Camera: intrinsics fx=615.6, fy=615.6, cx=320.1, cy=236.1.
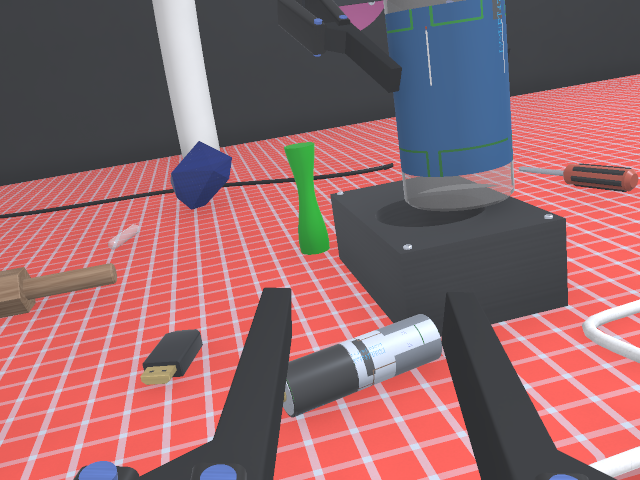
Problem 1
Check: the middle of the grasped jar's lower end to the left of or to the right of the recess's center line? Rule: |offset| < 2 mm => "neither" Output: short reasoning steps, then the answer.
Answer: Leading end at (458, 196), recess at (429, 209)
Gap along the axis ≈ 4.1 mm
Pushed straight in, it lands at (459, 203)
Its miss has a component of 29.8 px right
Scale that way ≈ 1.87 px/mm
Offset = 29.8 / 1.87 = 15.9 mm
Answer: Right
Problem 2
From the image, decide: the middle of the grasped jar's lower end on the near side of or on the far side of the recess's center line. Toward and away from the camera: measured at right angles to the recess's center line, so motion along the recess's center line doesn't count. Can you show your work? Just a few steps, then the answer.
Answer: Leading end at (458, 196), recess at (429, 209)
Gap along the axis ≈ 4.1 mm
Pushed straight in, it lands at (459, 203)
Its miss has a component of 3.0 px to the far side
Scale that way ≈ 0.5 px/mm
Offset = 3.0 / 0.5 = 6.0 mm
Answer: Far side
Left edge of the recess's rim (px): (375, 214)
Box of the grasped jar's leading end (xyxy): [408, 183, 510, 211]
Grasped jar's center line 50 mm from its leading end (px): (451, 104)
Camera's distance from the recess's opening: 34.1 cm
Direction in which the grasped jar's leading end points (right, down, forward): [0.14, 0.94, 0.30]
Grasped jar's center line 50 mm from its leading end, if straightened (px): (451, 104)
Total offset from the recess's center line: 17.1 mm
